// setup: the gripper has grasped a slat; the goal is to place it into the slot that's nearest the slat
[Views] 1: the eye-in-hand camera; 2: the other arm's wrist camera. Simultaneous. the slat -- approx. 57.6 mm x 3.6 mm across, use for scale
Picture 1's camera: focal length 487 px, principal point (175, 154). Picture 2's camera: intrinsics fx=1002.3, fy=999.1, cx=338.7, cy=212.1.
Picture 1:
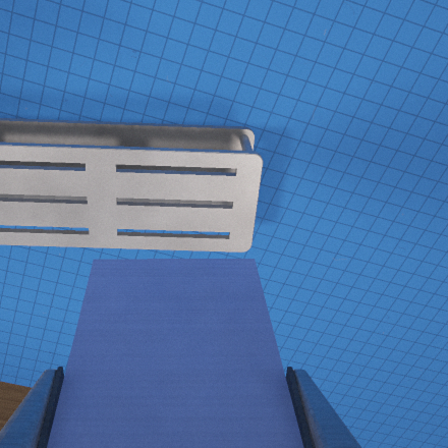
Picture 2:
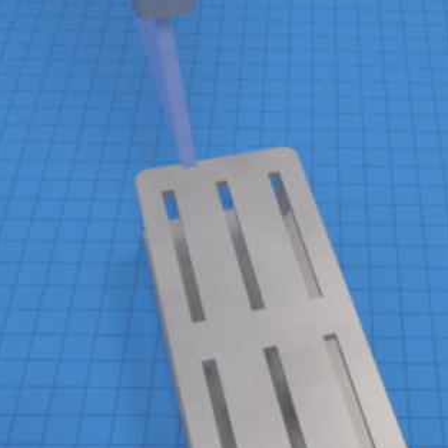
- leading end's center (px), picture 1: (174, 262)
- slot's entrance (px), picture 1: (176, 170)
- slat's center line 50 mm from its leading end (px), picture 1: (174, 376)
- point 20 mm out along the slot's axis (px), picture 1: (176, 192)
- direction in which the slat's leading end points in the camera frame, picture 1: [-0.01, -0.40, 0.92]
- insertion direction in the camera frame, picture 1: [0.00, -0.46, 0.89]
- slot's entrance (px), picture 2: (182, 252)
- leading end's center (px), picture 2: (167, 98)
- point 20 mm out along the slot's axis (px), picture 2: (177, 211)
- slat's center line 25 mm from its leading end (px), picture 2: (153, 26)
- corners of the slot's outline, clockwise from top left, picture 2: (161, 191), (173, 189), (206, 320), (192, 323)
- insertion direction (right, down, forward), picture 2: [-0.04, 0.68, 0.74]
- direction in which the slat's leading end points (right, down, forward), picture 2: [0.02, 0.67, 0.74]
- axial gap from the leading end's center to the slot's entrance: 67.3 mm
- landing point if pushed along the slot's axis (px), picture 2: (185, 254)
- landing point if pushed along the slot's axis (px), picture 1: (174, 171)

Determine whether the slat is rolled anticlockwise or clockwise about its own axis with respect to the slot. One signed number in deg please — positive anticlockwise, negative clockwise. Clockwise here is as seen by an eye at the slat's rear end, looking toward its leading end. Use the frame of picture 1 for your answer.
2

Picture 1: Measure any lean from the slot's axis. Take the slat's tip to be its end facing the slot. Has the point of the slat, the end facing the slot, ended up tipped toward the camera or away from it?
Away from it

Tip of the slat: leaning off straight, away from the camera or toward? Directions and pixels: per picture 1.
Away

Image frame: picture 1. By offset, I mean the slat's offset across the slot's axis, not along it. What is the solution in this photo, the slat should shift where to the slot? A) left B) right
B

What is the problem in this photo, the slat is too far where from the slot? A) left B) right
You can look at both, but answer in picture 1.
A

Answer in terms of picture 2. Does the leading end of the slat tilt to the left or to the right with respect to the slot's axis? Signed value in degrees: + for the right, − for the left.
3

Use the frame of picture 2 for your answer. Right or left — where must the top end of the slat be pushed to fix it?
It must be pushed to the right.
